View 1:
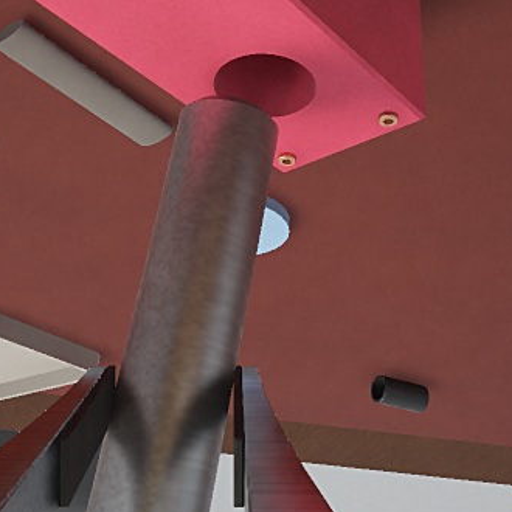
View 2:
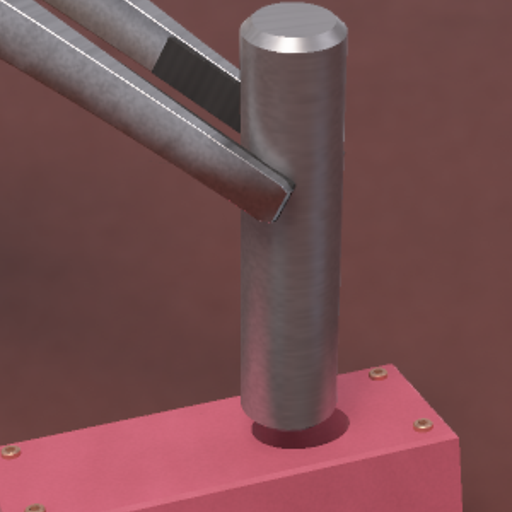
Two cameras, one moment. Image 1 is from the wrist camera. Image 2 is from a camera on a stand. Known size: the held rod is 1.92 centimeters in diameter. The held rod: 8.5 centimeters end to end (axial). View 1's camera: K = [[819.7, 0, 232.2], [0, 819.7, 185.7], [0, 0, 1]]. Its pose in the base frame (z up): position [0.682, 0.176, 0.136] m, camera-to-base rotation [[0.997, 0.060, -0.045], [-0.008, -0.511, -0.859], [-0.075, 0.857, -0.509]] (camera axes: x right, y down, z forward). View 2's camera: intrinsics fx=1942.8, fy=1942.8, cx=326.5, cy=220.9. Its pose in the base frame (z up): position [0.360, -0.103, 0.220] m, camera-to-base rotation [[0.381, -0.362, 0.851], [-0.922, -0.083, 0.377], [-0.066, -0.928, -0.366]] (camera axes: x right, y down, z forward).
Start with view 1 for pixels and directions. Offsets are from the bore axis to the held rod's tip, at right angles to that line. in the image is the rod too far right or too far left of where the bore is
too far left
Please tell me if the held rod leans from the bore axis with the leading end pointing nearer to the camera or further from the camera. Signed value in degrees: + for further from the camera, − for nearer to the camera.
-8
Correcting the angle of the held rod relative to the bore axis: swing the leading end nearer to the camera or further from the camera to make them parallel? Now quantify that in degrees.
8 deg further
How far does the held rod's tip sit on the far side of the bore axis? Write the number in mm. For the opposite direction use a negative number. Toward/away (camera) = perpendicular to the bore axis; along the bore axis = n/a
0.7
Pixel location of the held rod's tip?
(231, 115)
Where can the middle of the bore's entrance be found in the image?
(264, 87)
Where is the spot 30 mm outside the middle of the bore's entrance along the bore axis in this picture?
(255, 222)
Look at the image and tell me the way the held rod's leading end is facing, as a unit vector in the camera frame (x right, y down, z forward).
[0.18, -0.91, 0.38]
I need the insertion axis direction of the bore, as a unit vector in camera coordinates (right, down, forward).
[0.07, -0.86, 0.51]
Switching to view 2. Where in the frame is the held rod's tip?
(288, 409)
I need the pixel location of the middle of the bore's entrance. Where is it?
(300, 425)
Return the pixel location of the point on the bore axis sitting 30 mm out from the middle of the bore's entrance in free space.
(289, 290)
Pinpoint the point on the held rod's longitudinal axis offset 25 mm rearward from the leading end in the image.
(289, 303)
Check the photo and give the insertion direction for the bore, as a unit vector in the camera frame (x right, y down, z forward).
[0.07, 0.93, 0.37]
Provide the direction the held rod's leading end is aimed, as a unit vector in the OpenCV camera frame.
[-0.02, 0.86, 0.51]
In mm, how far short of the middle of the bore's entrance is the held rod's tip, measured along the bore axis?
6.8 mm
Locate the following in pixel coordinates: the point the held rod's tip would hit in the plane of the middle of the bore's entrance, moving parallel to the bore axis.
(290, 439)
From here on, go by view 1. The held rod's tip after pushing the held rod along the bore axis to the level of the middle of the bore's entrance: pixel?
(234, 87)
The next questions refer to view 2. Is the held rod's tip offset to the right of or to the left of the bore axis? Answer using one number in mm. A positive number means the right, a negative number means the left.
-2.1
